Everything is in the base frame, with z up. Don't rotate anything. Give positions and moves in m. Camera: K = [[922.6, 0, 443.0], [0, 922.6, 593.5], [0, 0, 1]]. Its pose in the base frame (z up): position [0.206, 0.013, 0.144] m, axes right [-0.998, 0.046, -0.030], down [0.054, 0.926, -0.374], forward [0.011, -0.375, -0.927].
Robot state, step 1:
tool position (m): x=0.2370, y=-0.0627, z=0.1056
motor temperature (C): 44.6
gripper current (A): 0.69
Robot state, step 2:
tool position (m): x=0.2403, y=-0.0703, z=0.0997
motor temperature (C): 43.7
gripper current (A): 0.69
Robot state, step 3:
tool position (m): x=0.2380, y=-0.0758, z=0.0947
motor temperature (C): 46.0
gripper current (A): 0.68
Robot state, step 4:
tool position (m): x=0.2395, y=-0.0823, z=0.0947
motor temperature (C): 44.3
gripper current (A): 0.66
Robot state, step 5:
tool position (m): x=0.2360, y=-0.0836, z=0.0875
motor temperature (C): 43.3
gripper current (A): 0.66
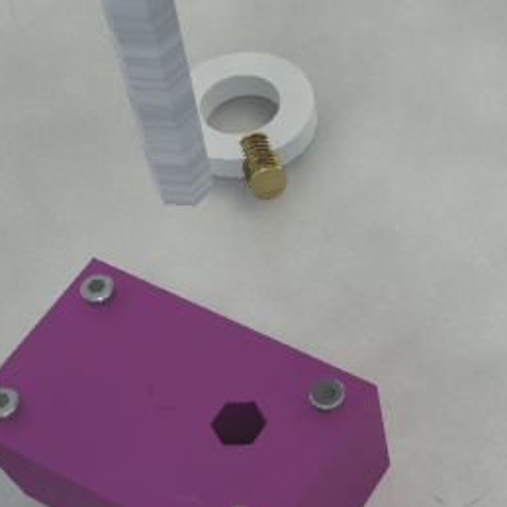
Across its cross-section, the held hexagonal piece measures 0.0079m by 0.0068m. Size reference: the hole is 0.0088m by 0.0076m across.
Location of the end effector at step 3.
x=0.2380, y=-0.0758, z=0.0947

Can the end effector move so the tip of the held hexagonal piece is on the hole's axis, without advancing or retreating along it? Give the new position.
x=0.2350, y=-0.0660, z=0.0875
